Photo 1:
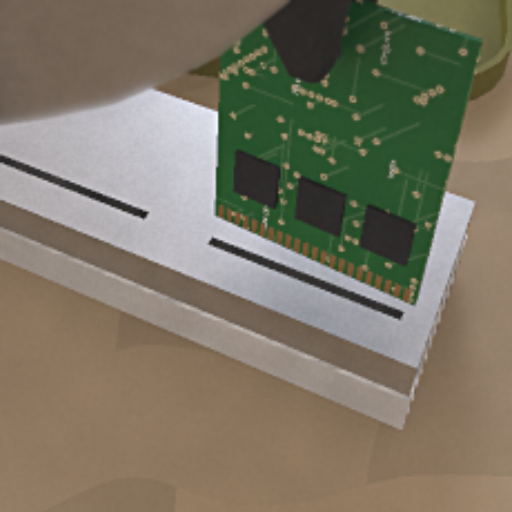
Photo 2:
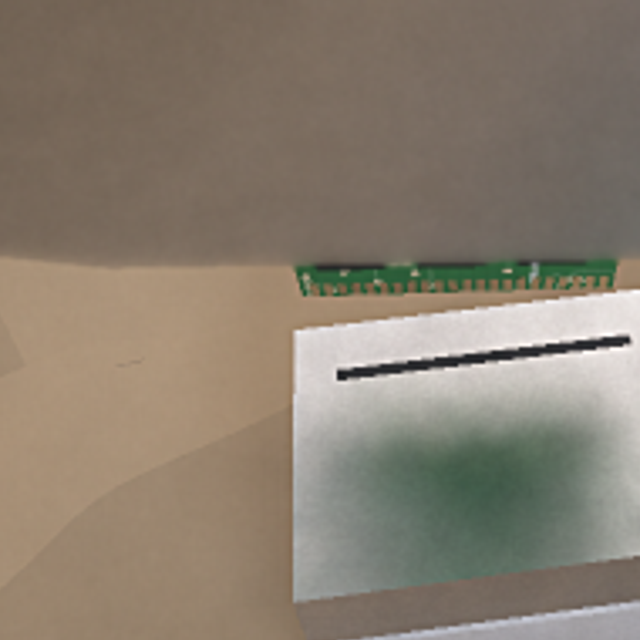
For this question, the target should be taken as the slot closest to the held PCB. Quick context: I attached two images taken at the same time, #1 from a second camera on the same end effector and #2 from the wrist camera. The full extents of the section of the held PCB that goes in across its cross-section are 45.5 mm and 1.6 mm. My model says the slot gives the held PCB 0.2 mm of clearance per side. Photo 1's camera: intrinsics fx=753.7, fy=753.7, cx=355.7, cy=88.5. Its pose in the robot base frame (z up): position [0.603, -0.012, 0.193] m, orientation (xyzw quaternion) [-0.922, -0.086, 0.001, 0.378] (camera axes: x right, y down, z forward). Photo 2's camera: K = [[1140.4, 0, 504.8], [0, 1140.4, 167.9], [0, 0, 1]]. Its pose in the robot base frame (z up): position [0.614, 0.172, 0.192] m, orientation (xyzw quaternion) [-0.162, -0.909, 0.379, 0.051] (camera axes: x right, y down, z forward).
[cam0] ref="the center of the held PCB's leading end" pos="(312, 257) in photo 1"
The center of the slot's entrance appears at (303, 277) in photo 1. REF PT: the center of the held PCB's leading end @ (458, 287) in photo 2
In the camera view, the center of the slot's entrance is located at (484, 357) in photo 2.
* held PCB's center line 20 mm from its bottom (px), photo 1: (322, 181)
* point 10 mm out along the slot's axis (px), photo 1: (303, 252)
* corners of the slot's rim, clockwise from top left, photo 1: (212, 236), (404, 311), (400, 320), (207, 244)
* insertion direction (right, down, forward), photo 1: [-0.06, 0.70, 0.71]
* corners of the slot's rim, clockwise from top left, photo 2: (336, 369), (629, 334), (632, 345), (336, 381)
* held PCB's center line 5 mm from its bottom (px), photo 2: (457, 272)
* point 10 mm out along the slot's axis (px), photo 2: (482, 317)
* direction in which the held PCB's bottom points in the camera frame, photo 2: [-0.01, 0.54, 0.84]
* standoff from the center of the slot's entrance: 0.0142 m
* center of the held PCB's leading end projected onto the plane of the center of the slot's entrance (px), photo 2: (463, 345)
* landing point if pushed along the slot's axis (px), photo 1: (310, 292)

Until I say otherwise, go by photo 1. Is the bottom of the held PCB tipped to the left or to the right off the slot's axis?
left

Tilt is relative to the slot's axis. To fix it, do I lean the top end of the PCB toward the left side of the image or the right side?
Left side

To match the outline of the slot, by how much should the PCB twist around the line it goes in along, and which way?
Anticlockwise, 5°.

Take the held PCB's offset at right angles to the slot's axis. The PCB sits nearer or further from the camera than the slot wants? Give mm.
Nearer, 3.7 mm.

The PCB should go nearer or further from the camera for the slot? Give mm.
Further, 3.7 mm.

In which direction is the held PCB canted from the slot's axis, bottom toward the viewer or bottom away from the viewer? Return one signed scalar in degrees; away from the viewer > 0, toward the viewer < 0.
-12
